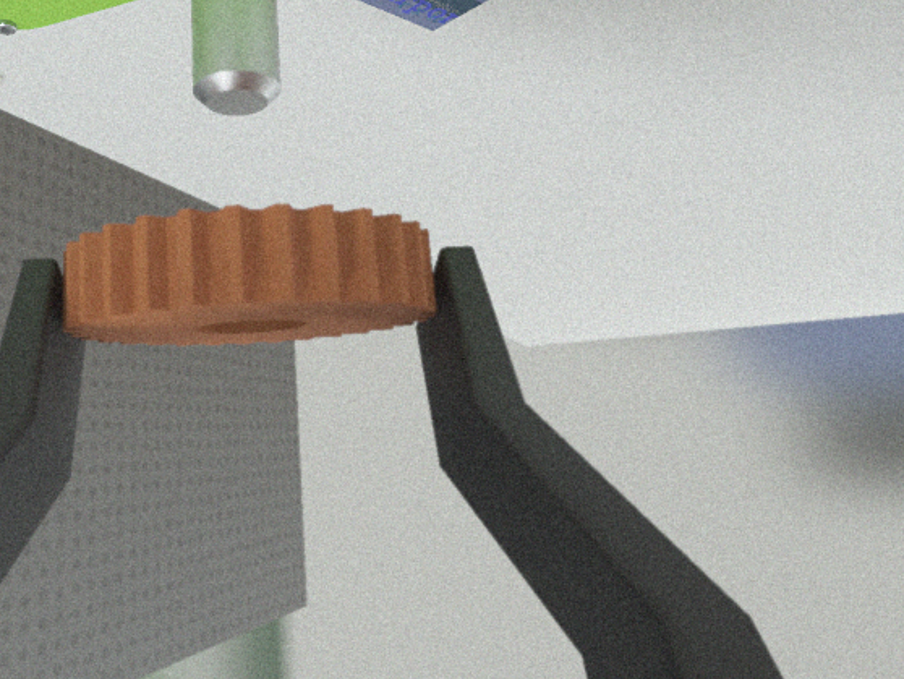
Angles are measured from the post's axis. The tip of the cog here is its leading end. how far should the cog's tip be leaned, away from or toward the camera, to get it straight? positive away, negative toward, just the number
+2.0°

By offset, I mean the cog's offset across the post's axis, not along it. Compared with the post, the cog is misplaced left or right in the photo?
Right

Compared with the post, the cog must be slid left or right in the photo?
Left
